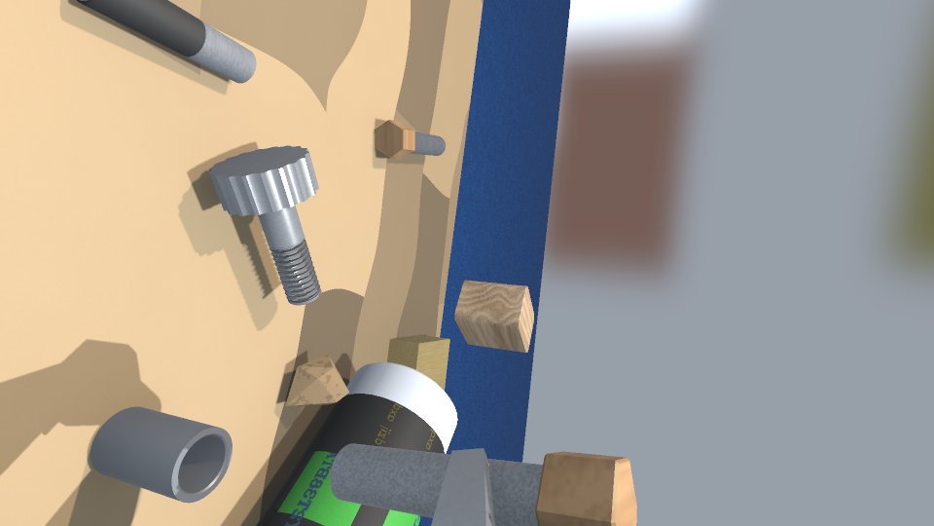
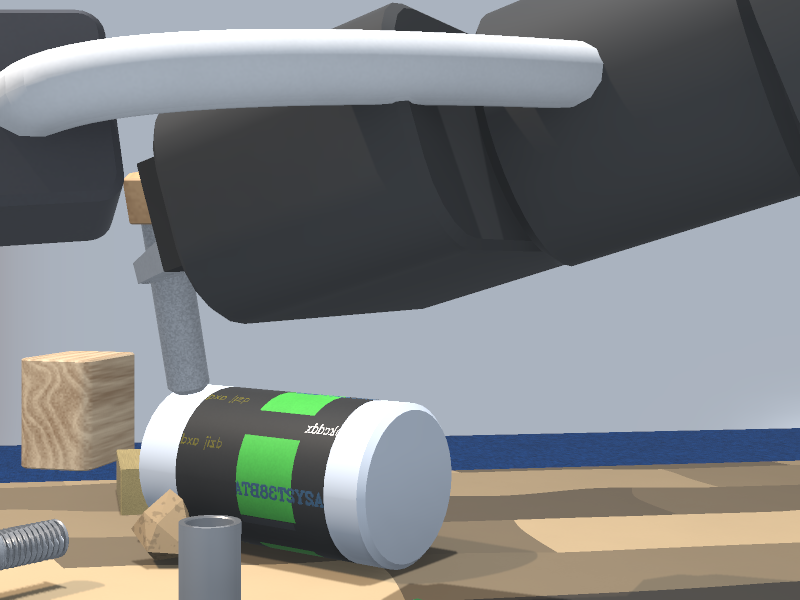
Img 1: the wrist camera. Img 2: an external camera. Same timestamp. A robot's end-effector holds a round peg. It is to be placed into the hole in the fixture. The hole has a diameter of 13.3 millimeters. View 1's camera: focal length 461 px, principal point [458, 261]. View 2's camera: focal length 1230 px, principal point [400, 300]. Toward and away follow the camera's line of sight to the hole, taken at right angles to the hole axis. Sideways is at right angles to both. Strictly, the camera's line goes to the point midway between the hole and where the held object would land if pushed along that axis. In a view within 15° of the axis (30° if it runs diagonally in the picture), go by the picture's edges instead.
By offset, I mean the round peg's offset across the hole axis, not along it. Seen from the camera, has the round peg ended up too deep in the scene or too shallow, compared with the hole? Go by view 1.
Too deep

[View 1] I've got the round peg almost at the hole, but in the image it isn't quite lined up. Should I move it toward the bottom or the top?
bottom

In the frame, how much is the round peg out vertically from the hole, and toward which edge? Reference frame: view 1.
6.5 mm, toward the top edge

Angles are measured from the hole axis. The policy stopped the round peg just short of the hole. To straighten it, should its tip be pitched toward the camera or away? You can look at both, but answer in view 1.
Its tip should be pitched toward the camera.

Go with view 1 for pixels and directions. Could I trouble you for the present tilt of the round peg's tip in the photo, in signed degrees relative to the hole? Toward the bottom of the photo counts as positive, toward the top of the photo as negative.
+4°

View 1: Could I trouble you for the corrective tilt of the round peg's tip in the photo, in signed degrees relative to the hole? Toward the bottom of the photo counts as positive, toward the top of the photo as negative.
-4°
